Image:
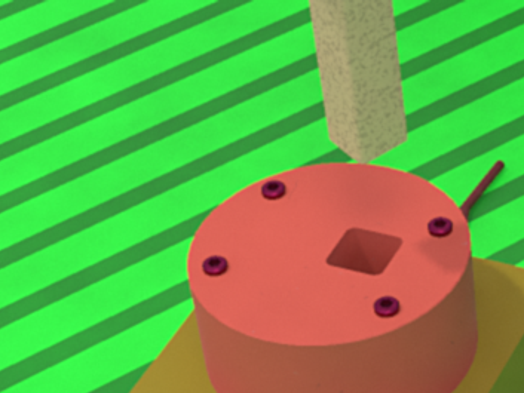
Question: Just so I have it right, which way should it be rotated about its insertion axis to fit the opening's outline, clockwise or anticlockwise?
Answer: Anticlockwise
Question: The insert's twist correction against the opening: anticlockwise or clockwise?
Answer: The twist correction is anticlockwise.
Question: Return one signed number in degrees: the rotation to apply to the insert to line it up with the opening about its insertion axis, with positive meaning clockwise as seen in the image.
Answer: -28
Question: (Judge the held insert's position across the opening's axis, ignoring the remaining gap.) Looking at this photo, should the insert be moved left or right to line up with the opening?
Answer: It should be moved left.
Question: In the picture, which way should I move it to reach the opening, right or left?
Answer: left
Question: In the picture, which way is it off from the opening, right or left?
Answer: right
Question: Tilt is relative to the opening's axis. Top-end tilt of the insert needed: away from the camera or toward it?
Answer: The top end needs tilting 3° away from the camera.
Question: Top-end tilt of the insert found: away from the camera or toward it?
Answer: The top end is tilted 3° toward the camera.
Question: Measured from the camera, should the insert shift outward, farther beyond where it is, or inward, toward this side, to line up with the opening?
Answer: Outward
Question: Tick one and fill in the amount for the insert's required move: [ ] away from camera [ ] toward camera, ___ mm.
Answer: Away from camera, 2.9 mm
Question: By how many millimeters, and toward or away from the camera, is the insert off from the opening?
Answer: 2.9 mm toward the camera.
